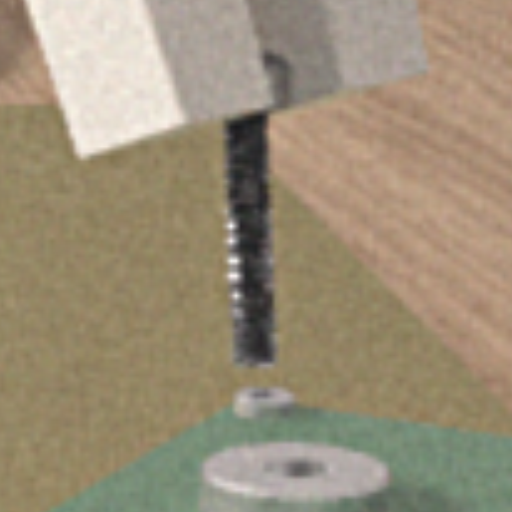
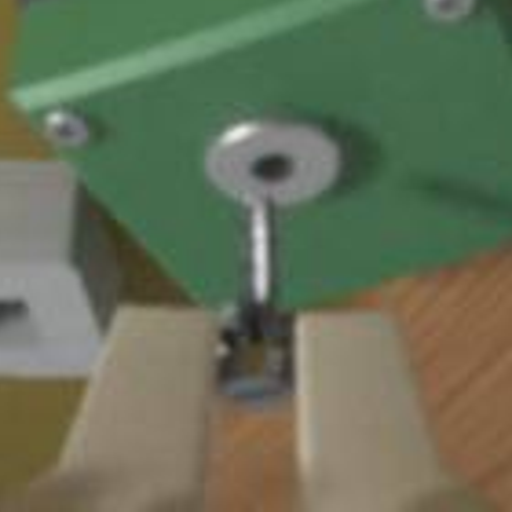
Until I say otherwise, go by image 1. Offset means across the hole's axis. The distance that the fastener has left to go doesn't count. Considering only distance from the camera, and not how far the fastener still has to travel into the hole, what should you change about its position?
Move it closer to the camera
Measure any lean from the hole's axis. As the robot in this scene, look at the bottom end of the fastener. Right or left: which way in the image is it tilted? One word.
right
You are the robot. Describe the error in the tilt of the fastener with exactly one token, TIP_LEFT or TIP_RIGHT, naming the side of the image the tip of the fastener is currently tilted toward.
TIP_RIGHT
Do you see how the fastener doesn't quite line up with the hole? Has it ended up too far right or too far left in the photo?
It's ended up too far left.
